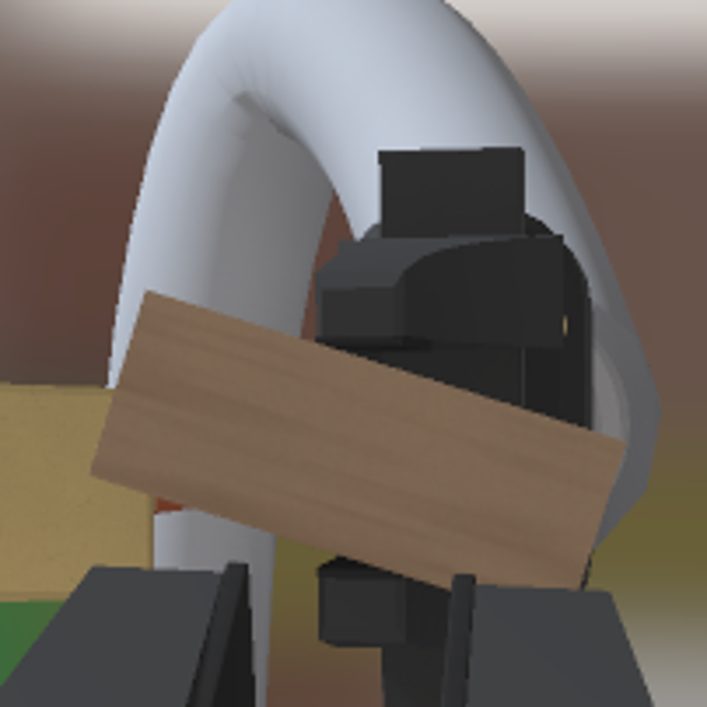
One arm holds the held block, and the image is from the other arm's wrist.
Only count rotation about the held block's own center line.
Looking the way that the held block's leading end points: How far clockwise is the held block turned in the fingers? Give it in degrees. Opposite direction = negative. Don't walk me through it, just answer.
-18
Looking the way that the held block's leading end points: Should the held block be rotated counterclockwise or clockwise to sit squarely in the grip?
Clockwise
